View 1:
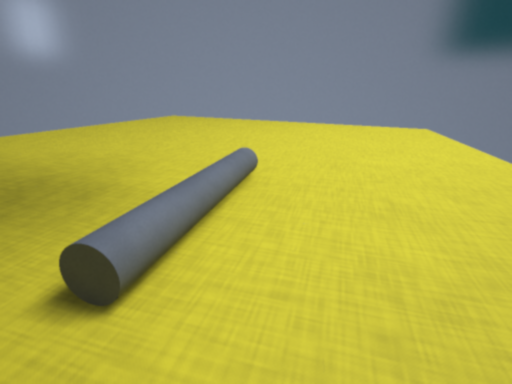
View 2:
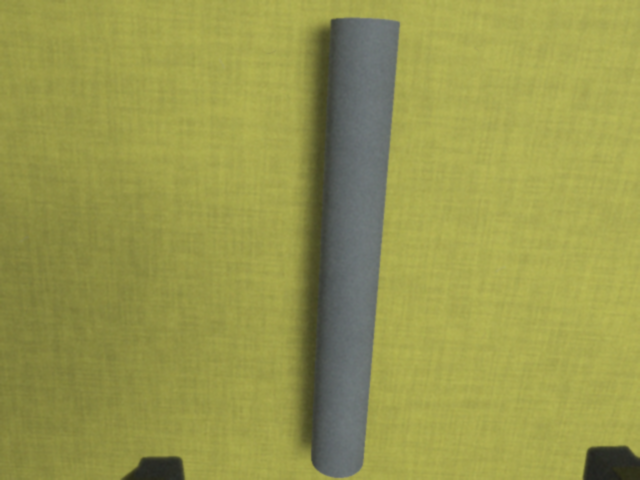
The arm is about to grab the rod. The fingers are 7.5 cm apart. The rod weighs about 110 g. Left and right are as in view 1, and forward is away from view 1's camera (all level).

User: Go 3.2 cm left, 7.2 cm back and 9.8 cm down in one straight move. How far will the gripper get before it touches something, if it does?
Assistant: All the way
